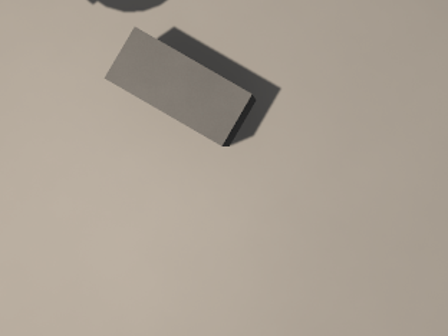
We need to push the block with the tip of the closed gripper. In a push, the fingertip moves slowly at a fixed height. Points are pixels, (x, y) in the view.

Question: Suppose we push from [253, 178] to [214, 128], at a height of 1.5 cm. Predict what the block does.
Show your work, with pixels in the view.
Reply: In the view, it goes mostly up.
The center of mass is at [185, 89].
The push's line passes through the center of mass.
Pushing up, through the center of mass, slides it with almost no turn.
Answer: It slides along with almost no turn.
